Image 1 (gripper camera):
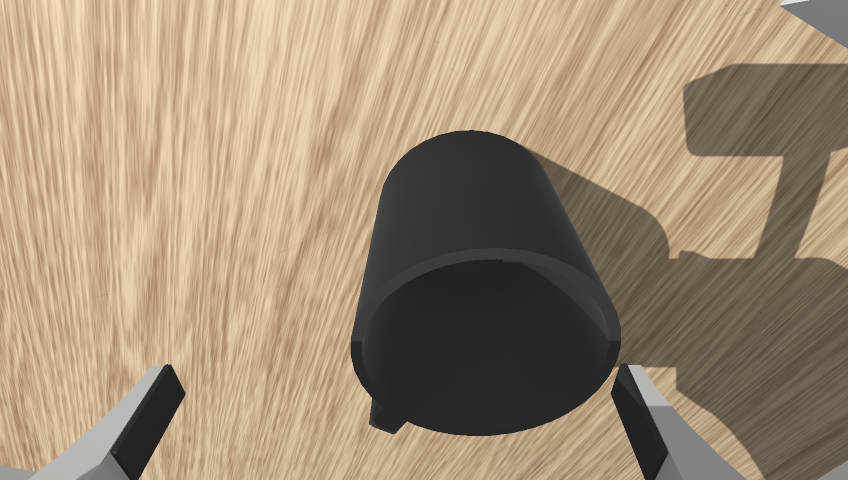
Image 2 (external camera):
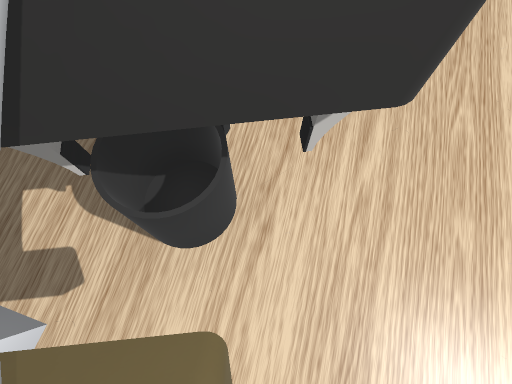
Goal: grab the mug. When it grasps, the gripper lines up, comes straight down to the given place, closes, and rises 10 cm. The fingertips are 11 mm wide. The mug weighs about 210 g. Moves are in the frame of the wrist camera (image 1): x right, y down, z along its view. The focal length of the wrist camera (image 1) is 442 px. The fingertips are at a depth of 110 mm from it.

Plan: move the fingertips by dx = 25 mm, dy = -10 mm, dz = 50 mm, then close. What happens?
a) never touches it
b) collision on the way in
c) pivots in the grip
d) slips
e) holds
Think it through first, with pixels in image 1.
Open fingertips: (323, 307) and (623, 305)
Their height above the table: 57 mm
Way in: clear.
The fingers overlap it by 29 mm from their tips.
Width at the pads: 79 mm
Once gripped, the pads press on it head-on.
Weight: about 210 g
Center of mass: (462, 270), 4 mm horizontally from the middle of where it's gripped
The pads can hold that.
Answer: e

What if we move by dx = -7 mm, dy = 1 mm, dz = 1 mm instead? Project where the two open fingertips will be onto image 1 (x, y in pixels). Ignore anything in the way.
(154, 381) and (583, 381)

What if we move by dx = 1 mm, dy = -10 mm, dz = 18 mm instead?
(218, 324) and (592, 322)
